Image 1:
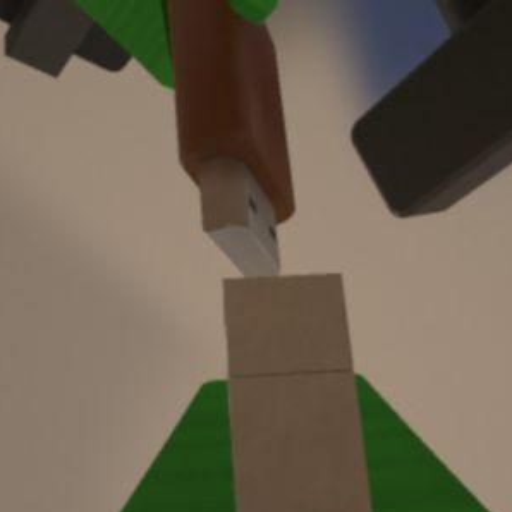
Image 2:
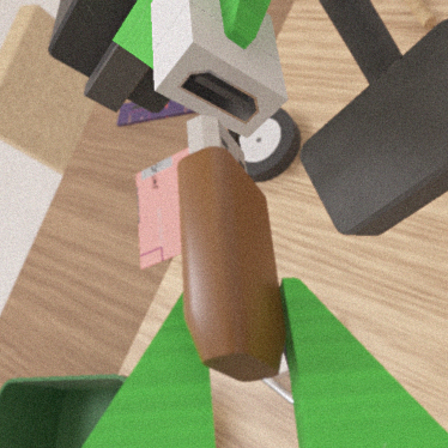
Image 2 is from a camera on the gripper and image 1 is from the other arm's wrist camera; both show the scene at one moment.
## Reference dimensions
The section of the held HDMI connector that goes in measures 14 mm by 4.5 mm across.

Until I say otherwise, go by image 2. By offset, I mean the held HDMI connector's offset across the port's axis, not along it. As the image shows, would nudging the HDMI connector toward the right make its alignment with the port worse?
No
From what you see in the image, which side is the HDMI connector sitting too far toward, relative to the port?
The left
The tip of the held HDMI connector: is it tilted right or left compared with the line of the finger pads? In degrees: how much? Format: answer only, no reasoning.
0 degrees
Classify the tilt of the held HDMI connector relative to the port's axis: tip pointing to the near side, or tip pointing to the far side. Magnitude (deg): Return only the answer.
near side, 1 degree
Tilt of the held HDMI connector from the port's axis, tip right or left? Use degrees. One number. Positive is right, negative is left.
1
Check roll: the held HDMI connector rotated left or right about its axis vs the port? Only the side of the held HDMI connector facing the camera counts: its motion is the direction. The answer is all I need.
right
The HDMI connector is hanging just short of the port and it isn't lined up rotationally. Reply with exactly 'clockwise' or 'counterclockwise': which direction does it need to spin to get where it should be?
counterclockwise
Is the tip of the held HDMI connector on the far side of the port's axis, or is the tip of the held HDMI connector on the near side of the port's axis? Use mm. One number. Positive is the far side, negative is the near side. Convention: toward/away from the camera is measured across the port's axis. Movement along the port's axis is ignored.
2
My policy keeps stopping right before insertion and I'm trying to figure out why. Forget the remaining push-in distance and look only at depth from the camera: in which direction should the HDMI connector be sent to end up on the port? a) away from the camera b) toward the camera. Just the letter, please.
b
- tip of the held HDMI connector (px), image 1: (247, 257)
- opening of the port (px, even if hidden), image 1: (276, 324)
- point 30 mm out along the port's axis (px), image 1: (256, 104)
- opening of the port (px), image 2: (223, 95)
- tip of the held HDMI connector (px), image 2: (219, 140)
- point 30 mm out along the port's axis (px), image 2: (241, 238)
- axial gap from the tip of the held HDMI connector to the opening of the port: 8 mm
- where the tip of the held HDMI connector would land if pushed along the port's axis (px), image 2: (215, 105)
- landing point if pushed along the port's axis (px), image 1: (253, 324)
